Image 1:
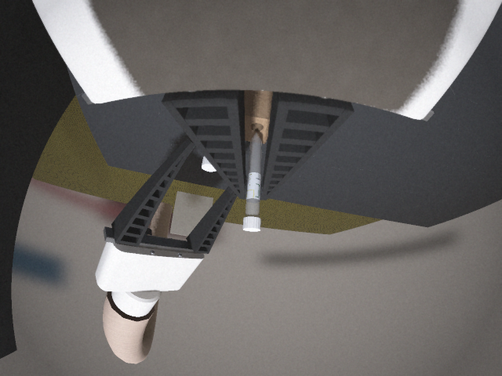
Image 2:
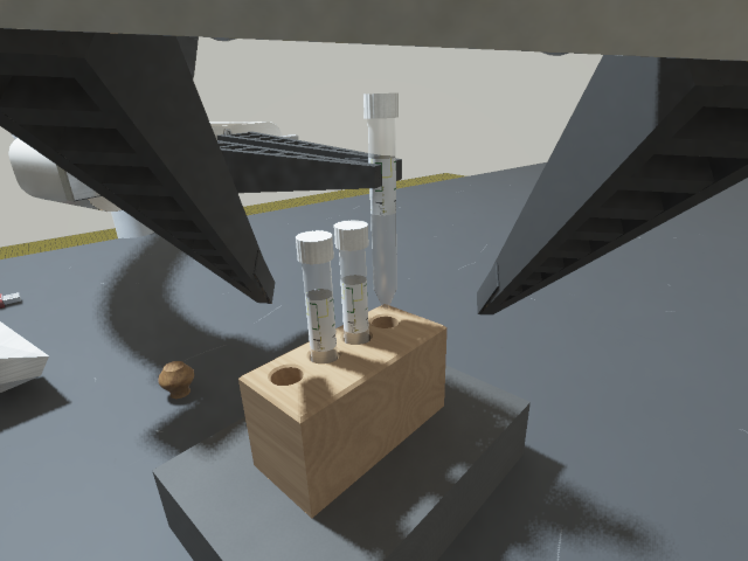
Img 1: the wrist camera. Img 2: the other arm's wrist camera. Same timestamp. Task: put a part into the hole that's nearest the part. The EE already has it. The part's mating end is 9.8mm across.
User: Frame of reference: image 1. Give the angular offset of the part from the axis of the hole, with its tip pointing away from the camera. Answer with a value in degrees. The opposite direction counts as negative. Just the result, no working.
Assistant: 0
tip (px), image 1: (256, 133)
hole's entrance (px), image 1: (256, 128)
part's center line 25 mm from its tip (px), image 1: (255, 157)
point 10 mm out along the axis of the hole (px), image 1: (256, 136)
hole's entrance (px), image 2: (385, 320)
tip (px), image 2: (385, 307)
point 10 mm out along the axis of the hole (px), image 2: (384, 299)
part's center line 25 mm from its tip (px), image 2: (384, 251)
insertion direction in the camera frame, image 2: [0.03, 0.92, 0.39]
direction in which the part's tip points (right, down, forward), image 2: [0.03, 0.92, 0.39]
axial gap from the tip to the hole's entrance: 6.3 mm
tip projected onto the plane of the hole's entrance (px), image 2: (385, 320)
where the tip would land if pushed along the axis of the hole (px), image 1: (256, 128)
